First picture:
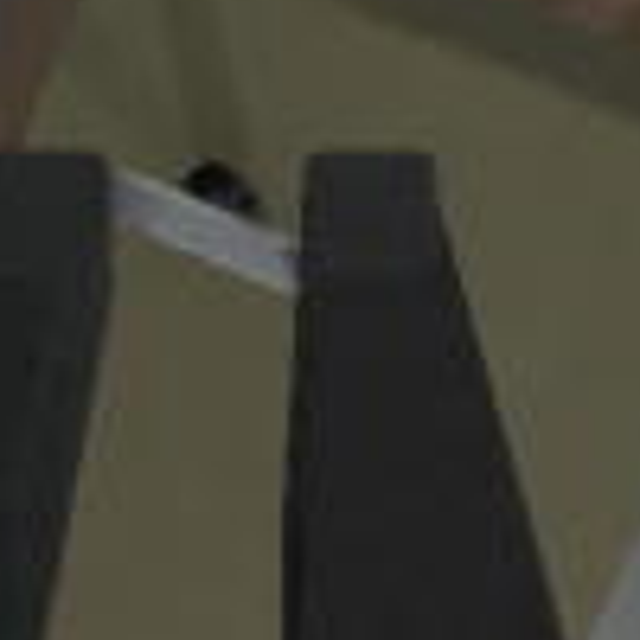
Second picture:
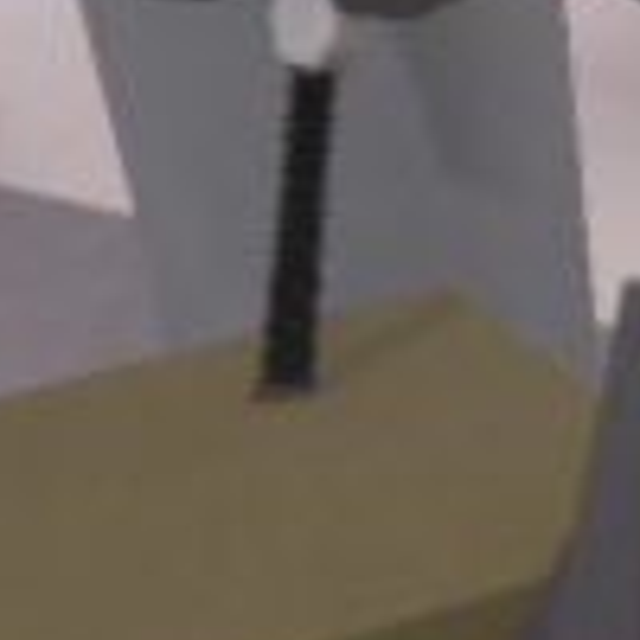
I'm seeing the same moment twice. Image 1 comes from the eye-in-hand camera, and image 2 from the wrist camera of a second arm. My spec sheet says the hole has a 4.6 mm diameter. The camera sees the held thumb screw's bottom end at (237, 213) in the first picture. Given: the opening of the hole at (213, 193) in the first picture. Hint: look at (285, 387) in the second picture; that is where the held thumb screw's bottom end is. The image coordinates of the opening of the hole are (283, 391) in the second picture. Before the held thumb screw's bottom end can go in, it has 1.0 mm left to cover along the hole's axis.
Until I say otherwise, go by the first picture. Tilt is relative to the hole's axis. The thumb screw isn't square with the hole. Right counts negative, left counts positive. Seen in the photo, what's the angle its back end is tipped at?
4.2°
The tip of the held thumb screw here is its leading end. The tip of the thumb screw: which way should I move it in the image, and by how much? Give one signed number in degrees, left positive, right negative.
4.2°
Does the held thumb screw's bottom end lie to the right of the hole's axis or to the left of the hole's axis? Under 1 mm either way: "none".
Right
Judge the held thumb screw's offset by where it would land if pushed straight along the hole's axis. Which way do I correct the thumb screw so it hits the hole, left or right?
left
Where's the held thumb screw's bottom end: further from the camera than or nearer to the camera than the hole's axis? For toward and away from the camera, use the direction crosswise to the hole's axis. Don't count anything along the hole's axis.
Further
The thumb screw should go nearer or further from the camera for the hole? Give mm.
Nearer, 1 mm.
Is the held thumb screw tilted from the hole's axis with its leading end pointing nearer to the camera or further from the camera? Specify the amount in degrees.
19.6 degrees further
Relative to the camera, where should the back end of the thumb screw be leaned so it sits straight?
Away from the camera
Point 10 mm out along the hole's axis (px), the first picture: (203, 250)
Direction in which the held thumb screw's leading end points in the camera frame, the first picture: [0.02, 0.15, 0.99]
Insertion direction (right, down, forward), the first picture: [0.00, -0.20, 0.98]
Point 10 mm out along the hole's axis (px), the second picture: (256, 246)
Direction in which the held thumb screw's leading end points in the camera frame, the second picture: [-0.10, 0.99, 0.05]
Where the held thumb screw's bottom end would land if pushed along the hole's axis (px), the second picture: (288, 401)
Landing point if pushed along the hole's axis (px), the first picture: (238, 208)
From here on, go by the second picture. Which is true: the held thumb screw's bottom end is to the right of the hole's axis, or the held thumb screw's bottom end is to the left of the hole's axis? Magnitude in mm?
0 mm
